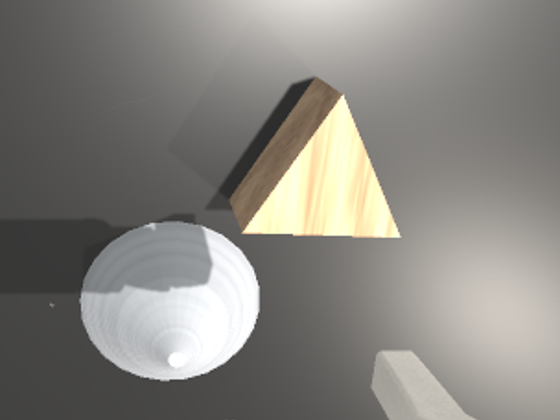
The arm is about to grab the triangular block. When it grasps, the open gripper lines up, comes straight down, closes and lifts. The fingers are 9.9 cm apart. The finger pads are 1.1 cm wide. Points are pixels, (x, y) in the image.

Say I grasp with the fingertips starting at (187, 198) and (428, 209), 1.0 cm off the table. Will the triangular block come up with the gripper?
Yes.
